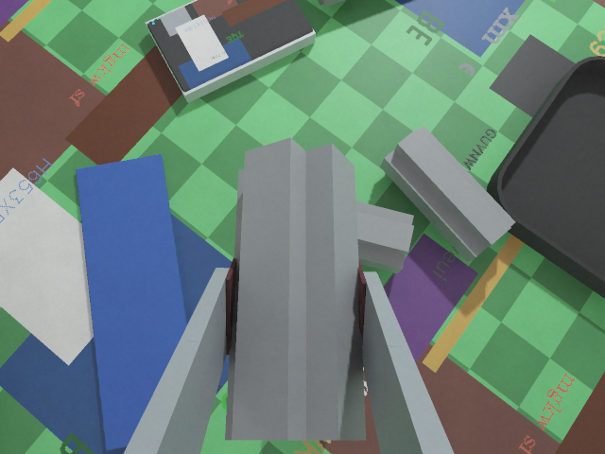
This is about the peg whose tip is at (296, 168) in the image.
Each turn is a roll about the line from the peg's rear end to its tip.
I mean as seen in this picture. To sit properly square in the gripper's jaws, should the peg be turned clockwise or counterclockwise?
clockwise
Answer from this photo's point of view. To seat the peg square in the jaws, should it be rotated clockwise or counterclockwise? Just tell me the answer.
clockwise
